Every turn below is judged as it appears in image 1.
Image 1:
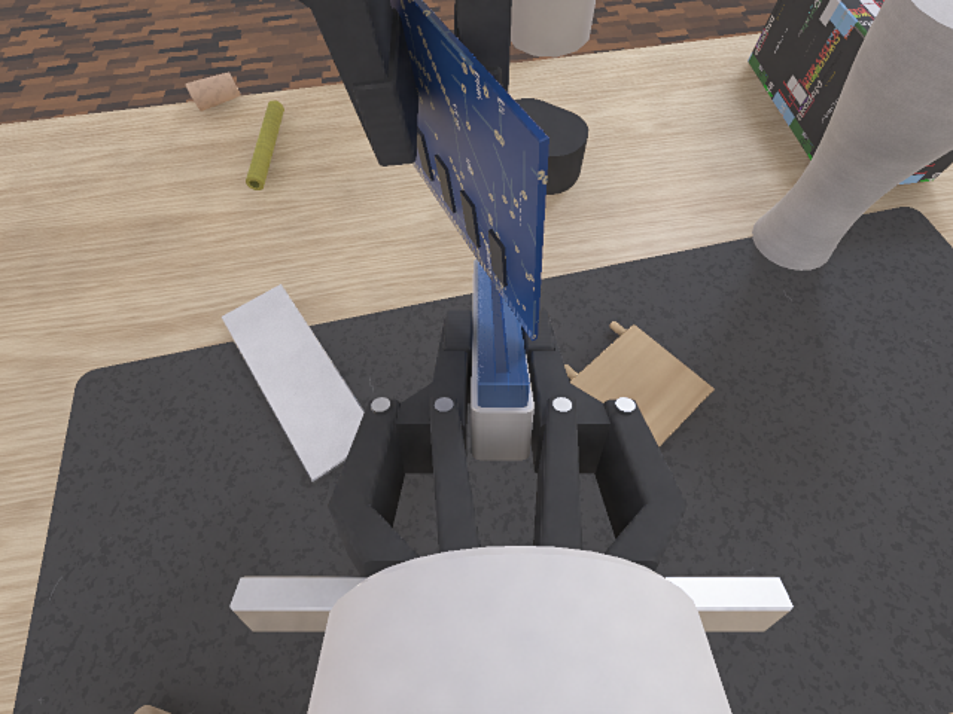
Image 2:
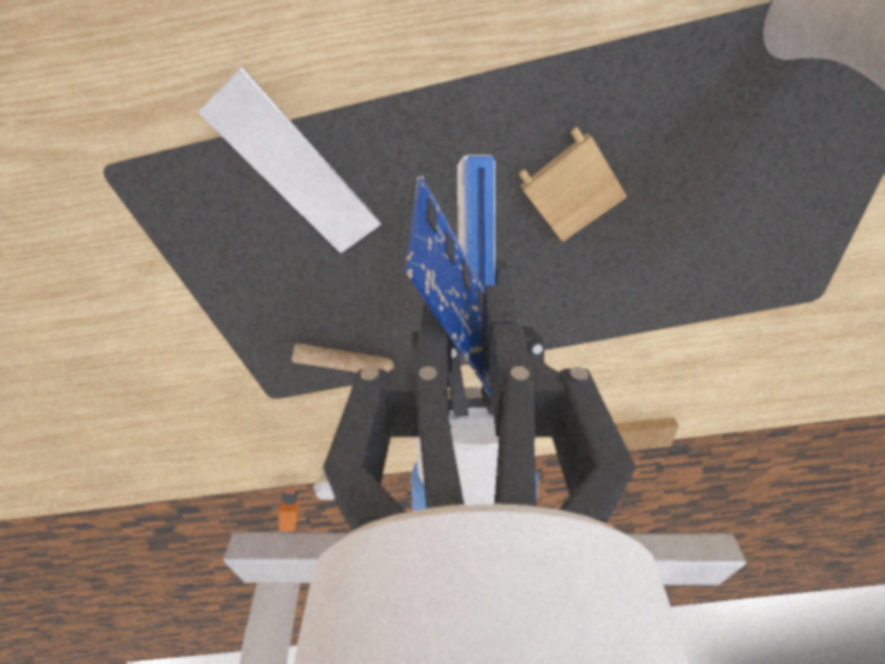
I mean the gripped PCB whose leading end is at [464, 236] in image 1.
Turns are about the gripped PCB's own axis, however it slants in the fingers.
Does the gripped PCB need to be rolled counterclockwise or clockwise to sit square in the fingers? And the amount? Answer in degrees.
26° clockwise
